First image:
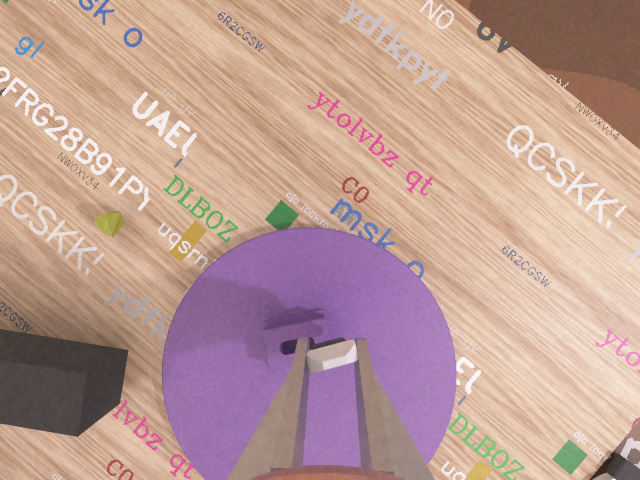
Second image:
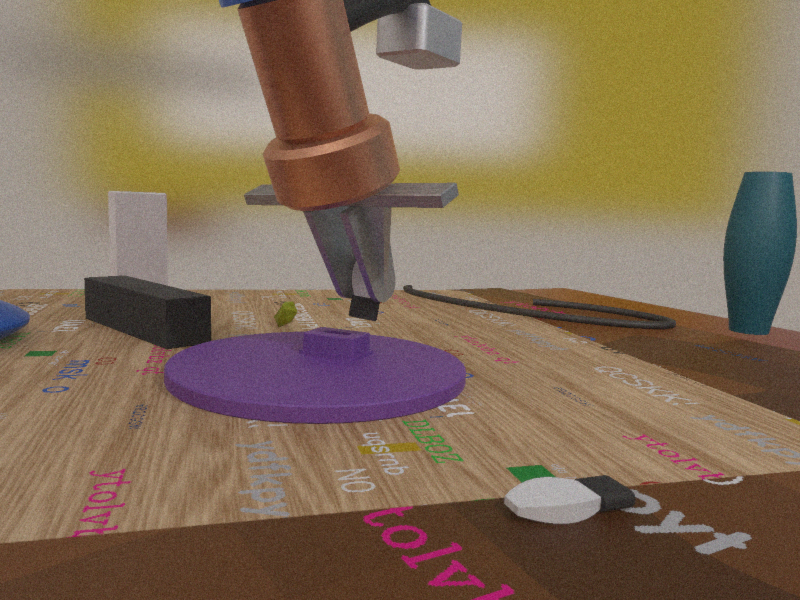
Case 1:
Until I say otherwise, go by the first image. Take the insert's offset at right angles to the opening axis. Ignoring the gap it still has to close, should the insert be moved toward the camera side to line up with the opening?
No
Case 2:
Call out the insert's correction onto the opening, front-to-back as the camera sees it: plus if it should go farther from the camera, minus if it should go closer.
+4.3 mm
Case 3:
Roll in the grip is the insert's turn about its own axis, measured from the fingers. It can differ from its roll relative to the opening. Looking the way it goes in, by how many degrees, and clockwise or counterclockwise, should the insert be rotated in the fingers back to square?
It should be rotated 14.6° clockwise back to square.
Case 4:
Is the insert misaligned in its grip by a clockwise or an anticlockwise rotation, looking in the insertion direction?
Anticlockwise
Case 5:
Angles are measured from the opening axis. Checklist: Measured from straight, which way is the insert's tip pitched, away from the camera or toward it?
The tip is pitched 11.6° away from the camera.
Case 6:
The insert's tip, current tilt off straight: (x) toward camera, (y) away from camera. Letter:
y
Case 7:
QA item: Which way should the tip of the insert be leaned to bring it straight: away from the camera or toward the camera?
The tip should be leaned 11.6° toward the camera.
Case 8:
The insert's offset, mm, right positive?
13.4 mm
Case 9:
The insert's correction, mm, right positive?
-13.4 mm
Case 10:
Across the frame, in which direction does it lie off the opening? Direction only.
right
